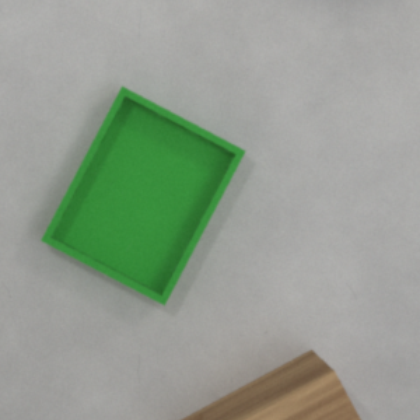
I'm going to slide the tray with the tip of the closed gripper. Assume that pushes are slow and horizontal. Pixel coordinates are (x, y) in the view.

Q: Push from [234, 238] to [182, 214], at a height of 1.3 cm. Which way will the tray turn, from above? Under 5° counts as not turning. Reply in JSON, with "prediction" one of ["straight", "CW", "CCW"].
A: {"prediction": "straight"}
